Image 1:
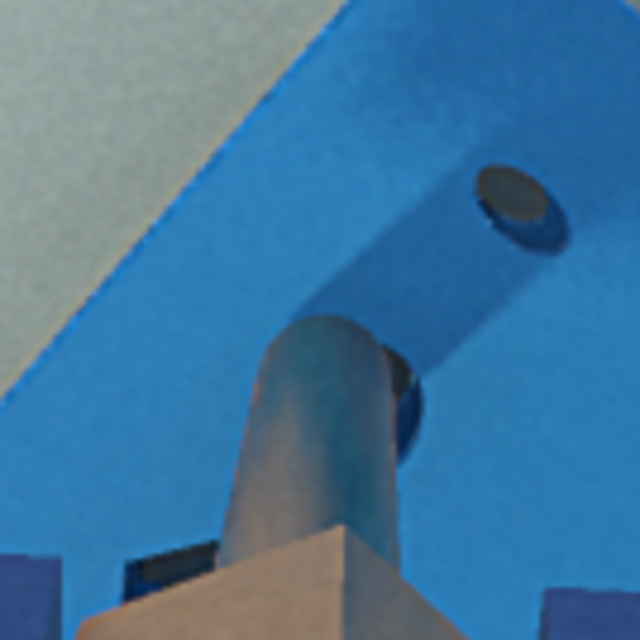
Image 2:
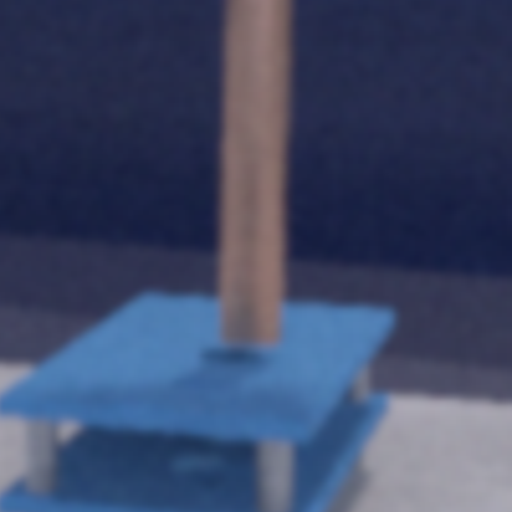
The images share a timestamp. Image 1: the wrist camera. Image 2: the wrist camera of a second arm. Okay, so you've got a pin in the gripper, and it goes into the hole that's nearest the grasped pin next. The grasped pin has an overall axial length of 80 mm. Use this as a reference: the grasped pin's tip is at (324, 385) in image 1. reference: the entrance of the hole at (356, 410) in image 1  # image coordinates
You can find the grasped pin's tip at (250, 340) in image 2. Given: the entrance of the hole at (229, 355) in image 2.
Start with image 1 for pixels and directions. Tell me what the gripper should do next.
Move the pin 2.3 mm right and 2.3 mm down in the image. Then guide it straight in.
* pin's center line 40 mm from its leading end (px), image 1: (306, 598)
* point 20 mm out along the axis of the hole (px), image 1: (357, 489)
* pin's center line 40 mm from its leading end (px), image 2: (257, 75)
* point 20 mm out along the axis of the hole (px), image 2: (234, 228)
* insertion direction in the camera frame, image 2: [0.01, 0.94, 0.35]
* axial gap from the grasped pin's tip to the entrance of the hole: 2.6 mm
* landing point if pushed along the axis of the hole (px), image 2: (249, 357)
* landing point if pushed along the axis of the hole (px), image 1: (324, 376)
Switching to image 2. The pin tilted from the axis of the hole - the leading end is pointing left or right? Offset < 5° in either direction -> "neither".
neither
